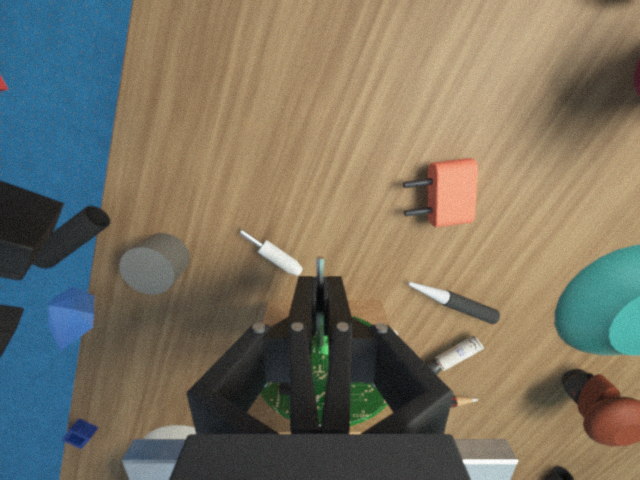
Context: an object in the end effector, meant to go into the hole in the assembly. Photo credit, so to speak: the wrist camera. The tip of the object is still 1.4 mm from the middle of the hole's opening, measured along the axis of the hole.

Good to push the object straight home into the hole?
Not yet. Shift the object 4 mm right and 5 mm away from the camera. Then guide it straight in.
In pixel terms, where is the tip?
(320,345)
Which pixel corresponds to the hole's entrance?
(326,340)
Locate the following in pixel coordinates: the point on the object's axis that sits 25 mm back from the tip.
(320,308)
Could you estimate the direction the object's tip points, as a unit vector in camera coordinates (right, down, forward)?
[0.00, 0.93, 0.38]
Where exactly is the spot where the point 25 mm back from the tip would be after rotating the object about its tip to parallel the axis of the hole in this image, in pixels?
(320,308)
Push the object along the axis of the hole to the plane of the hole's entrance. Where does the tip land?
(320,347)
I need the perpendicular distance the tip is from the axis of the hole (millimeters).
7
